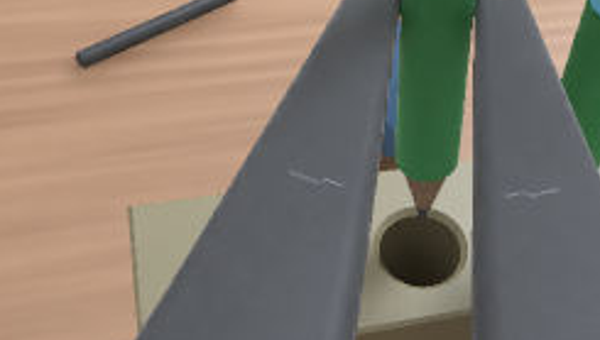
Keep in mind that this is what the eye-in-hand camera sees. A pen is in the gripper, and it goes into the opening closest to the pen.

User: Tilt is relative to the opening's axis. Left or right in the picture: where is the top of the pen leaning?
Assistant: Left
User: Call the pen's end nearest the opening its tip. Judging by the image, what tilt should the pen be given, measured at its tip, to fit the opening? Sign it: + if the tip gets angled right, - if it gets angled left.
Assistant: -5°
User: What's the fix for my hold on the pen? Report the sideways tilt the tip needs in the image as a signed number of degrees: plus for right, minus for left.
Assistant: -5°
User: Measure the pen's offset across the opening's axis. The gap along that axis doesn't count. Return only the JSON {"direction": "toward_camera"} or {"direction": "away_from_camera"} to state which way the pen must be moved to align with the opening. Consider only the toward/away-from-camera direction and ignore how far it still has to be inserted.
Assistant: {"direction": "toward_camera"}
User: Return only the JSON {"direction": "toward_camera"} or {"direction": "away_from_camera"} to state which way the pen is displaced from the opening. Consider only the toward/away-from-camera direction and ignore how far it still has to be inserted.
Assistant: {"direction": "away_from_camera"}
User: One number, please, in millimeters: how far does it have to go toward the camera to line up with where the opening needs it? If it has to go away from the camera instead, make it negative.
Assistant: +4.7 mm
